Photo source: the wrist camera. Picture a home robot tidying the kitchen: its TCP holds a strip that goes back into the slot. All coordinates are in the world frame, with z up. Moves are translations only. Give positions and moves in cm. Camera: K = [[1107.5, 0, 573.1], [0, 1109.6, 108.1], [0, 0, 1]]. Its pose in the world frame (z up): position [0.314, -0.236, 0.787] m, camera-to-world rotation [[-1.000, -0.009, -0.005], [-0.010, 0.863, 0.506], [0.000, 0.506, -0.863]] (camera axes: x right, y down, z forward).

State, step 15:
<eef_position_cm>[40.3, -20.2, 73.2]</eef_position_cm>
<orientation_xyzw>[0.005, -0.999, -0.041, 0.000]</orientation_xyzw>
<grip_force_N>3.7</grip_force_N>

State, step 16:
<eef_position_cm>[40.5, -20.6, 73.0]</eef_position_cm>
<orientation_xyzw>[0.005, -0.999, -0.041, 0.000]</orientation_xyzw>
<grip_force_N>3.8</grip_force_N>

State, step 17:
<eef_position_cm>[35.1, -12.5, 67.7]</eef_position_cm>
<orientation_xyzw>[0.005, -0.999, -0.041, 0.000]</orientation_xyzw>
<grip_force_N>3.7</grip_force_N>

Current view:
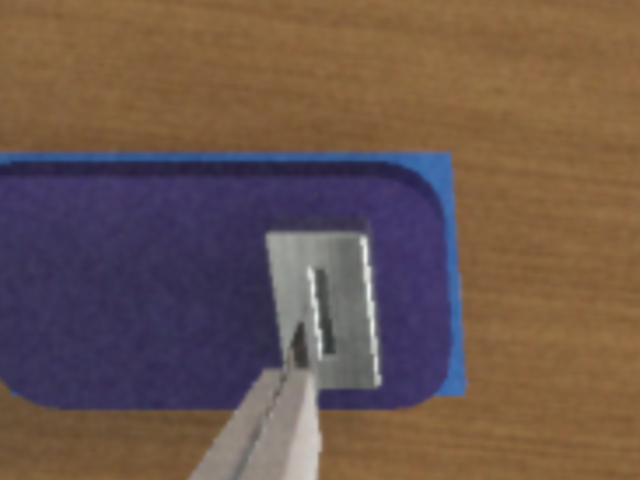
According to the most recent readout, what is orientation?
[0.005, -0.999, -0.041, 0.000]
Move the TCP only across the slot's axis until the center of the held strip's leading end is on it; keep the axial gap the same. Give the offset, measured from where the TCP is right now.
[0.0, 0.0, 0.0]
